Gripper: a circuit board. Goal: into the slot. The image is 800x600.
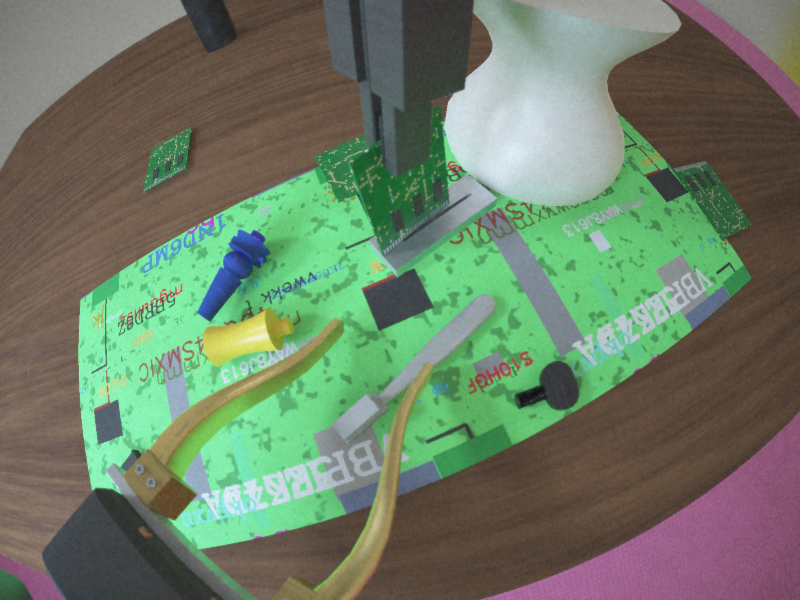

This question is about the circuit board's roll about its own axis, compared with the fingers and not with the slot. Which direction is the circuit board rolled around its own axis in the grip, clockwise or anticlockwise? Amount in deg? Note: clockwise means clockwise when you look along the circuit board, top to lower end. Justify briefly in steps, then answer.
Across its lower end, its midline runs from (383, 254) to (447, 203)
Square in the fingers, that would run from (381, 252) to (449, 204)
So it's rolled about 4° anticlockwise
Answer: anticlockwise, 4°

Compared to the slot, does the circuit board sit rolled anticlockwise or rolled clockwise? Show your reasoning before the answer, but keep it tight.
Across its lower end, its midline runs from (383, 254) to (447, 203)
Matched to the slot, that would run from (381, 252) to (449, 204)
So it's rolled about 4° anticlockwise
Answer: anticlockwise

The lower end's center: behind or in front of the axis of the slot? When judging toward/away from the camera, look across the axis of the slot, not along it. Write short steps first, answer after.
Lower end at (416, 227), slot at (438, 215)
Gap along the axis ≈ 0.3 mm
Pushed straight in, it lands at (416, 227)
Its miss has a component of 10.6 px toward the viewer
Scale that way ≈ 1.46 px/mm
Offset = 10.6 / 1.46 = 7.3 mm
Answer: in front

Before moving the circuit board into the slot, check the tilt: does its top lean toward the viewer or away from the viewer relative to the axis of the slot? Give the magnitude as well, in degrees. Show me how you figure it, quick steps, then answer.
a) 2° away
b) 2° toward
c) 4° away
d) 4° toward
Lower end at (416, 227)
30 mm back along its center line: (409, 189)
If it were straight, that would be at (412, 192)
The difference has a component of 3.0 px away from the viewer
At about 1.56 px/mm, that's 3.0 / 1.56 = 1.9 mm
Its top leans asin(1.9 / 30) = 4° that way, so its lower end points toward the viewer
Answer: c

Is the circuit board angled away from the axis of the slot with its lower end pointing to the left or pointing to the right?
right

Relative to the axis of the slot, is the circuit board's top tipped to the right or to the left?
left
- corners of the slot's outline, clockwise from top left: (402, 239), (469, 192), (471, 194), (404, 241)
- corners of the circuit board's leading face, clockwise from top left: (382, 253), (446, 202), (448, 203), (384, 255)
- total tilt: 5°
